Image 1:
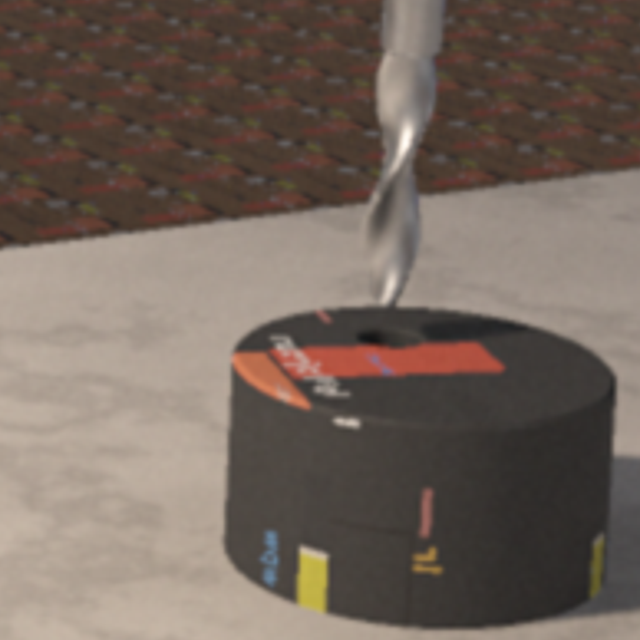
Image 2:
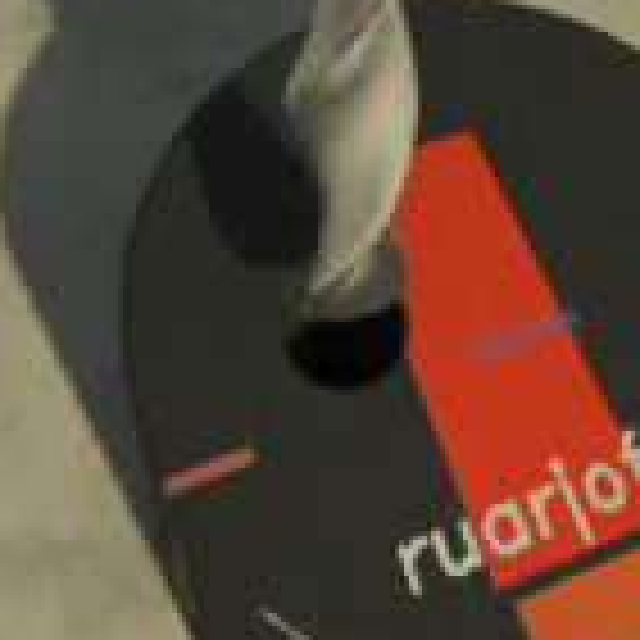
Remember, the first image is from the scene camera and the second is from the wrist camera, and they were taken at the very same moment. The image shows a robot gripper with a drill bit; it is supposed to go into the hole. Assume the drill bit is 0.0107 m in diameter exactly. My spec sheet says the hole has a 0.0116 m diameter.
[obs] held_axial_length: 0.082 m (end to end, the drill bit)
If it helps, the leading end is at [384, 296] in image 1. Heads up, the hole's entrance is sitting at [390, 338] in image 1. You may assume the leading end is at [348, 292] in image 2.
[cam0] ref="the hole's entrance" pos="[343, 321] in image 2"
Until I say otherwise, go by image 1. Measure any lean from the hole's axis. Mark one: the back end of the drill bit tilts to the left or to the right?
right

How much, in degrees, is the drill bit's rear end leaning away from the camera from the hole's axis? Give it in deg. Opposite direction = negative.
-0.4

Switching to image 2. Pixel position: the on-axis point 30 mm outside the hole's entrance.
[341, 122]

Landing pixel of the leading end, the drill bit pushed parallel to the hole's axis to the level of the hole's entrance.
[348, 338]

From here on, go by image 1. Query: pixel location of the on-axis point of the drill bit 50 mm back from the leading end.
[412, 24]

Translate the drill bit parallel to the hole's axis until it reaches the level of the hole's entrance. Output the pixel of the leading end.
[381, 338]

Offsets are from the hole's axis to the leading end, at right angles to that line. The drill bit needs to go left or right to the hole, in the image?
Right

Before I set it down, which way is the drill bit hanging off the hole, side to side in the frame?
Left

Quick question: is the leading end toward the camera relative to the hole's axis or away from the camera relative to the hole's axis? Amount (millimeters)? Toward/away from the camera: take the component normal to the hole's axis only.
toward, 0.4 mm

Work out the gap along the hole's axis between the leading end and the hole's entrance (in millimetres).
7.8 mm
